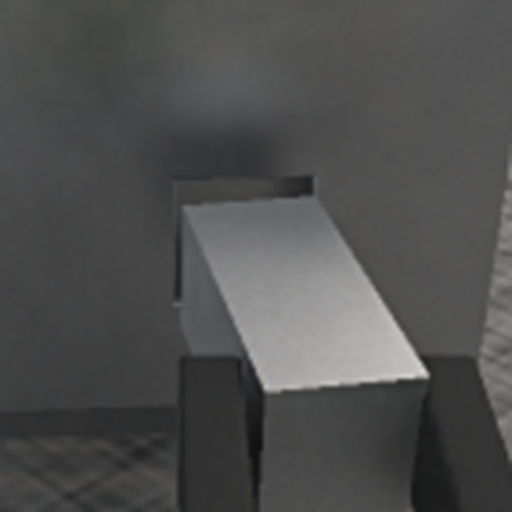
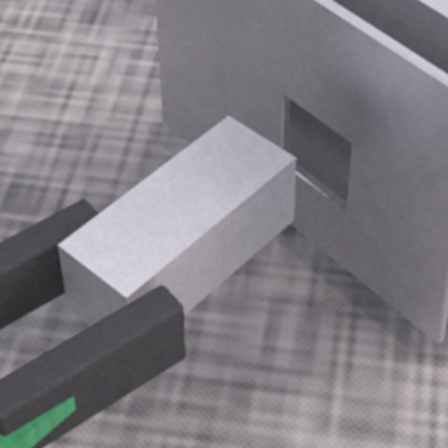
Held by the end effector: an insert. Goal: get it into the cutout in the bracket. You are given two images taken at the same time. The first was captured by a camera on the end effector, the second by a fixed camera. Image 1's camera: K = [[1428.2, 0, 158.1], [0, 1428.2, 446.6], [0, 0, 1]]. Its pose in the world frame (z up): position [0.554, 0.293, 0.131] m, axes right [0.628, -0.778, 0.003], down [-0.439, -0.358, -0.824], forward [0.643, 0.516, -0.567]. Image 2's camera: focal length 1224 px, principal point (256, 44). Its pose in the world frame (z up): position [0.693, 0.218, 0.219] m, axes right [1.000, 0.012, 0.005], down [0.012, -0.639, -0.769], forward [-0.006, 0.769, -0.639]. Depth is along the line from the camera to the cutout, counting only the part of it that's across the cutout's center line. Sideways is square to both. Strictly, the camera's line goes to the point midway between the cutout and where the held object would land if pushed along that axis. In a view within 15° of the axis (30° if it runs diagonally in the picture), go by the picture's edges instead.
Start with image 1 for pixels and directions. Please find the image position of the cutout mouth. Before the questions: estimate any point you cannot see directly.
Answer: (242, 242)
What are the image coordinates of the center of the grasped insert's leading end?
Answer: (247, 262)
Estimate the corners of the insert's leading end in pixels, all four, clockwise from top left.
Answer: (182, 206), (315, 196), (307, 314), (180, 325)
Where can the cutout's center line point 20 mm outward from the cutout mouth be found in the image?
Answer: (262, 311)
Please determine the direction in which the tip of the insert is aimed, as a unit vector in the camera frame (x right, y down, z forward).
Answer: [-0.18, -0.56, 0.81]
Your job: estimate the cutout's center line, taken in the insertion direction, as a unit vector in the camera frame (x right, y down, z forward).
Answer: [-0.07, -0.57, 0.82]
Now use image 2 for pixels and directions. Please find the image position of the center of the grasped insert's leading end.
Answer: (261, 168)
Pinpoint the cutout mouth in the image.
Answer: (314, 153)
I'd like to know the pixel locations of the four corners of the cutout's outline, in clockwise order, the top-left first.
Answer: (283, 94), (350, 143), (345, 210), (281, 161)
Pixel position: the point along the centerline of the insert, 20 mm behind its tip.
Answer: (191, 225)
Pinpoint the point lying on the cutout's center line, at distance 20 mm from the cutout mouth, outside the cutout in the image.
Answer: (242, 201)
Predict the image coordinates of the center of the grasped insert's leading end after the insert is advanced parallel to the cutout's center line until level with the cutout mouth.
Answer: (310, 135)
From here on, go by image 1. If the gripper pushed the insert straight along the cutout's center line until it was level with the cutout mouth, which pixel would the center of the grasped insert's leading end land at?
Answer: (234, 216)
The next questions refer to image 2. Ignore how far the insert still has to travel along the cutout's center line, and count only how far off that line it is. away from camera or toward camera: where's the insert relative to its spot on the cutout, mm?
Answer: toward camera, 2.5 mm
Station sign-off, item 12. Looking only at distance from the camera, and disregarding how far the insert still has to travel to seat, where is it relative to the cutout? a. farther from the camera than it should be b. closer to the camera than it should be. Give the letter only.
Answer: b
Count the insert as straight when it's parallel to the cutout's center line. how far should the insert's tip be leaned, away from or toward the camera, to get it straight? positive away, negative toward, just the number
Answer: -3°
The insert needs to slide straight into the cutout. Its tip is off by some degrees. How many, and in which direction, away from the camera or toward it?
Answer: 3 degrees, away from the camera.
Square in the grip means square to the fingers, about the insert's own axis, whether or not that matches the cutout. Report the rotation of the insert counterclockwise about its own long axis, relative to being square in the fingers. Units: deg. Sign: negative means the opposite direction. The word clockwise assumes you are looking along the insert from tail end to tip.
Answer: 0
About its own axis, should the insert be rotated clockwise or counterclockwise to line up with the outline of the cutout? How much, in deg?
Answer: 0°
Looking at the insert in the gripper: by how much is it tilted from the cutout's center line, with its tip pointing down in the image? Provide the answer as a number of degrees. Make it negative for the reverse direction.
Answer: -5
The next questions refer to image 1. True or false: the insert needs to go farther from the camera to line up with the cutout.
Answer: True
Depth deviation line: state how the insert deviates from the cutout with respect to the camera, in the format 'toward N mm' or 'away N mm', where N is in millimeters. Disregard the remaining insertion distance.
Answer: toward 4.2 mm
